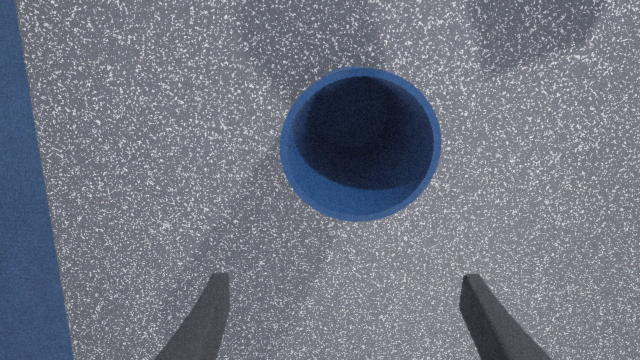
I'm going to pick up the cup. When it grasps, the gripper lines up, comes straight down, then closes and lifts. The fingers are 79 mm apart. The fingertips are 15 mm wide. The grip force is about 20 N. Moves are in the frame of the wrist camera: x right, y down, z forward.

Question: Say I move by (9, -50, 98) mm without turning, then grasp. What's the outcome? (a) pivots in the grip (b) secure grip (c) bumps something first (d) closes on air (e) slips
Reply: b
